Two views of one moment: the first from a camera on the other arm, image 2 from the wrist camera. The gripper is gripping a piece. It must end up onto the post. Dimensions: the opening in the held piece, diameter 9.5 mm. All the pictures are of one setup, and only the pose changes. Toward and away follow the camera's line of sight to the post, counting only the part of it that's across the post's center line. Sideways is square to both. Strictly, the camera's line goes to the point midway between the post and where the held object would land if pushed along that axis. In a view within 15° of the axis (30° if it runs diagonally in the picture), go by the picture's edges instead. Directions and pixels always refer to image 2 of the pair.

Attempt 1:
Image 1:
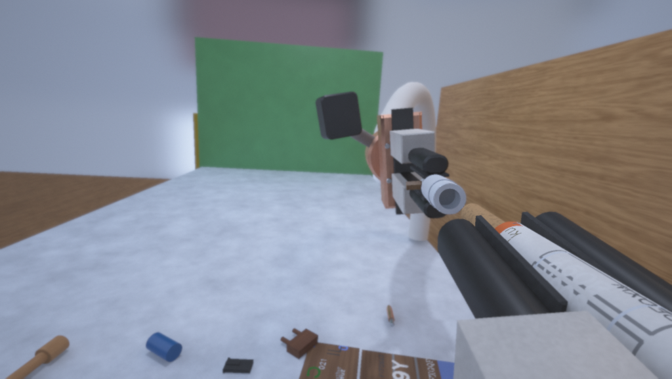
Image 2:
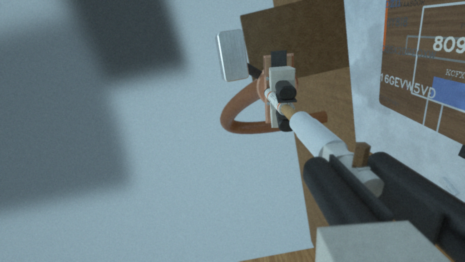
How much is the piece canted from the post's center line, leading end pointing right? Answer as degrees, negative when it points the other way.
-7.0
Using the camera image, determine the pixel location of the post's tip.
[294, 117]
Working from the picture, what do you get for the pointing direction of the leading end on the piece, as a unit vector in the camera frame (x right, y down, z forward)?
[-0.14, -0.42, 0.90]

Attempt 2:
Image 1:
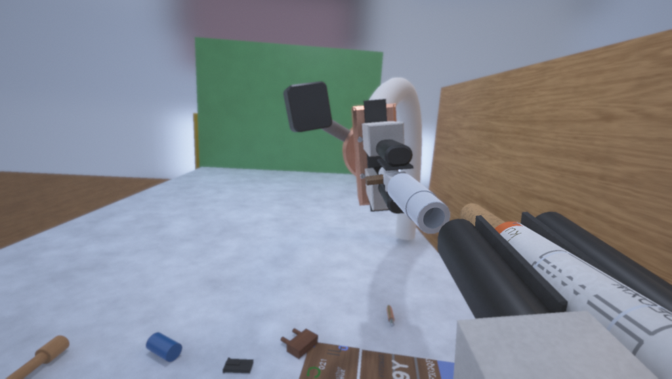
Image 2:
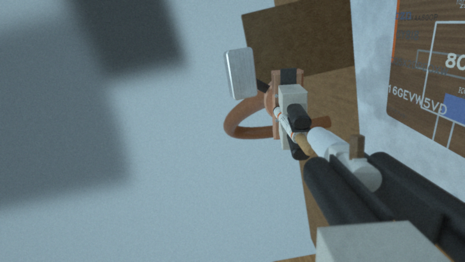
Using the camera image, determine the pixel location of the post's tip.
[310, 151]
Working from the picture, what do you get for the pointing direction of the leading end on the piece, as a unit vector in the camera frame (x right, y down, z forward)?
[0.10, -0.20, 0.97]

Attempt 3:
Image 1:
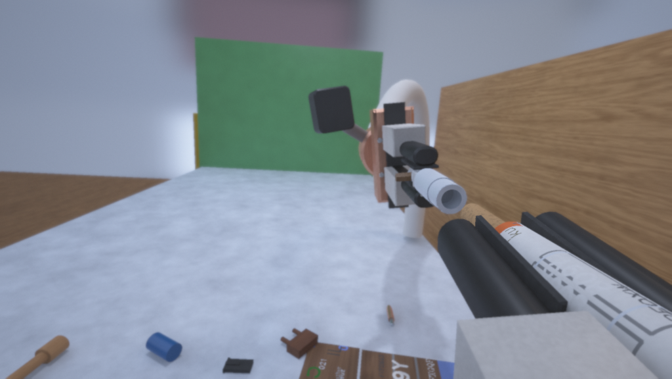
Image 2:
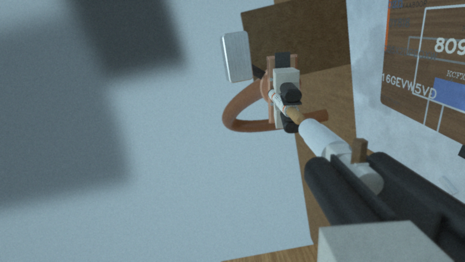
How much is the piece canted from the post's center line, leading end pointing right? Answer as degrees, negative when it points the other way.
0.0
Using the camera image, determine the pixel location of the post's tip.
[300, 120]
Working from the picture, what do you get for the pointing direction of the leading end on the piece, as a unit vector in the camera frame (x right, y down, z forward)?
[-0.02, -0.32, 0.95]

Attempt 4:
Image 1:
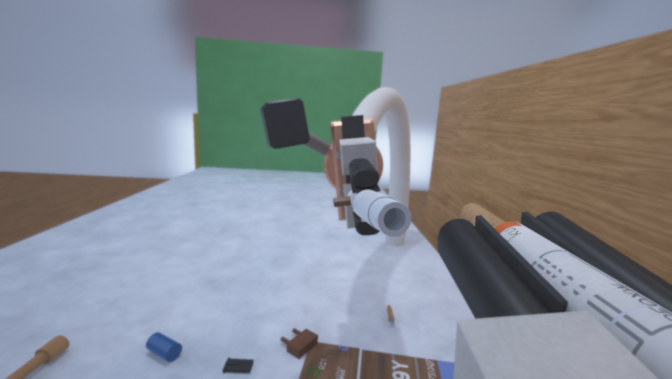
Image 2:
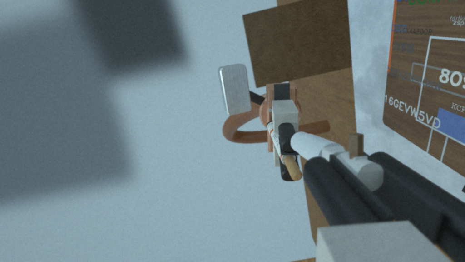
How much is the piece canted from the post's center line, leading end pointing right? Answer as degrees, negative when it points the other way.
-10.6
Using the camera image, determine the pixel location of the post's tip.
[297, 177]
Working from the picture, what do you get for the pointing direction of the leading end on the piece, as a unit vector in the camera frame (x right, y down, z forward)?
[-0.10, -0.14, 0.99]

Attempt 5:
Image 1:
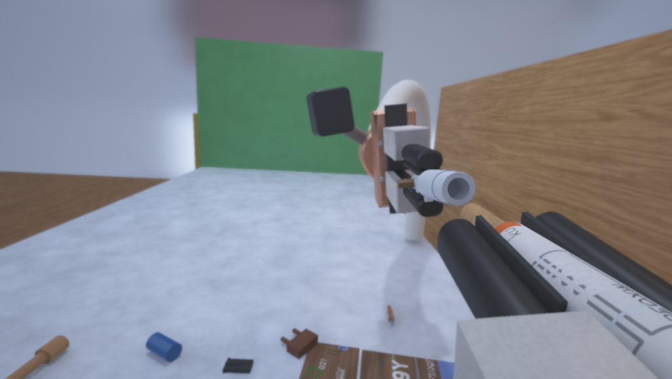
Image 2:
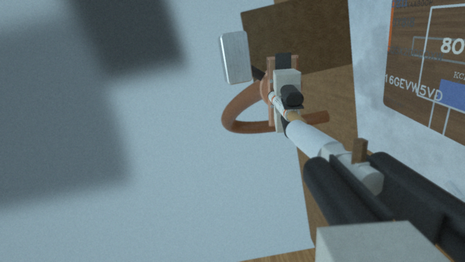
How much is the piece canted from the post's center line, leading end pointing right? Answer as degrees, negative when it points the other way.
-9.0
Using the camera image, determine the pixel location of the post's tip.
[302, 125]
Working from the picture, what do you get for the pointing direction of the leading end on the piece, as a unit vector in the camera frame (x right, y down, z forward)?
[-0.17, -0.31, 0.94]
